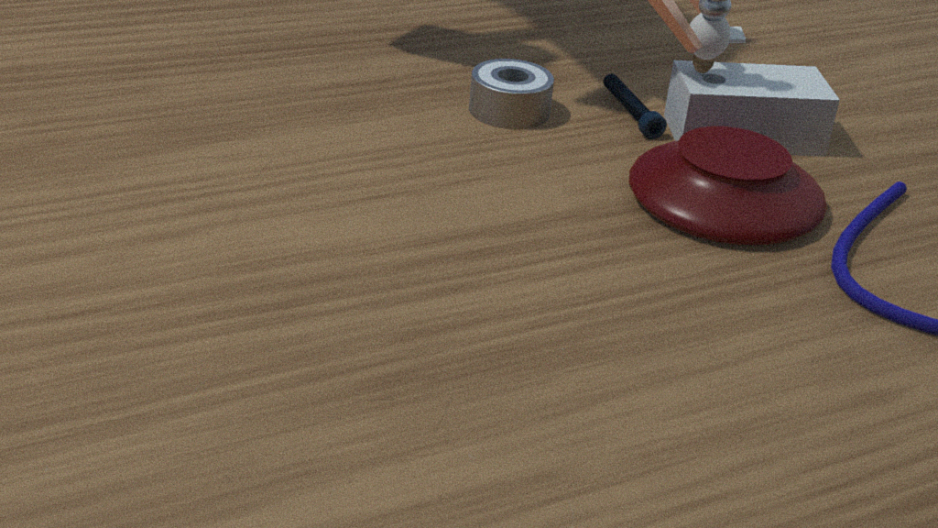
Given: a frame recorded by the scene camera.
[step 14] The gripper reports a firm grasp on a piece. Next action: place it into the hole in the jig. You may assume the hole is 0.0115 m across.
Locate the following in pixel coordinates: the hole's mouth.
(713, 78)
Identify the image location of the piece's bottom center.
(701, 69)
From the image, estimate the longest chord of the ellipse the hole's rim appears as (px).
25
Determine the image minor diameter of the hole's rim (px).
10
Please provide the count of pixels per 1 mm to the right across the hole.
2.2
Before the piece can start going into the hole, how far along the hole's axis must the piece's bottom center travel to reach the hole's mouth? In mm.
2 mm
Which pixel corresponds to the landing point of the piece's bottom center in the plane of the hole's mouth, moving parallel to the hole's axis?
(700, 73)
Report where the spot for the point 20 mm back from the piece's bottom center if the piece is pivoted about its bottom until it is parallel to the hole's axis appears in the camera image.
(709, 29)
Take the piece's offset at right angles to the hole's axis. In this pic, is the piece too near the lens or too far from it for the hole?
Too far
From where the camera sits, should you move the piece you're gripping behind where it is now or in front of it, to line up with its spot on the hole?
In front
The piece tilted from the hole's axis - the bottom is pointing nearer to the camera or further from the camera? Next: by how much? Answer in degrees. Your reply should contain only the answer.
11° further
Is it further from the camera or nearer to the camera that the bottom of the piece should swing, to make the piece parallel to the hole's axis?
nearer
